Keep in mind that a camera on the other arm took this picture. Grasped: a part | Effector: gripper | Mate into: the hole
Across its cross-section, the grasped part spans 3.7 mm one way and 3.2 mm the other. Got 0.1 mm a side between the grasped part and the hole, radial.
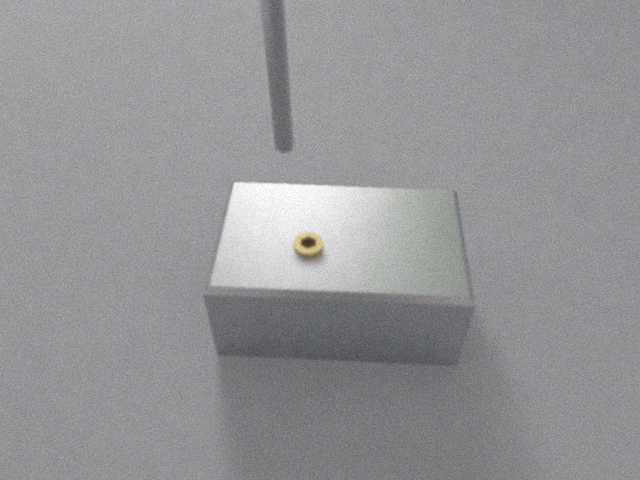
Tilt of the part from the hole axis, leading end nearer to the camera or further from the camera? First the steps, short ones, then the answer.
If it were straight, the part would be seen about 53° from end-on
It's seen about 46° from end-on
Its tail end leans 53 - 46 = 7° nearer to the camera, so its leading end points further from the camera
Final answer: Further
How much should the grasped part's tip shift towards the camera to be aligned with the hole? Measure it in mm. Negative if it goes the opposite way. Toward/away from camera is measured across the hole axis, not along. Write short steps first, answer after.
Leading end at [284, 147], hole at [308, 242]
Gap along the axis ≈ 26.0 mm
Pushed straight in, it lands at [289, 241]
Its miss has a component of 2.1 px further from the camera
Scale that way ≈ 3.2 px/mm
Offset = 2.1 / 3.2 = 0.7 mm
Final answer: 0.7
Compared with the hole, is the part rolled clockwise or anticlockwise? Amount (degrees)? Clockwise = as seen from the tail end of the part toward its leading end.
7° clockwise
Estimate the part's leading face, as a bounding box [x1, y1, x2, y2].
[275, 141, 293, 154]
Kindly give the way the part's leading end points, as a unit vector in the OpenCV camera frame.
[0.01, 0.61, 0.80]
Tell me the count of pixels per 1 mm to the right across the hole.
4.5
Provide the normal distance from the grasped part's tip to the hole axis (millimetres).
4.2
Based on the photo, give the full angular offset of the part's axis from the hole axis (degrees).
7
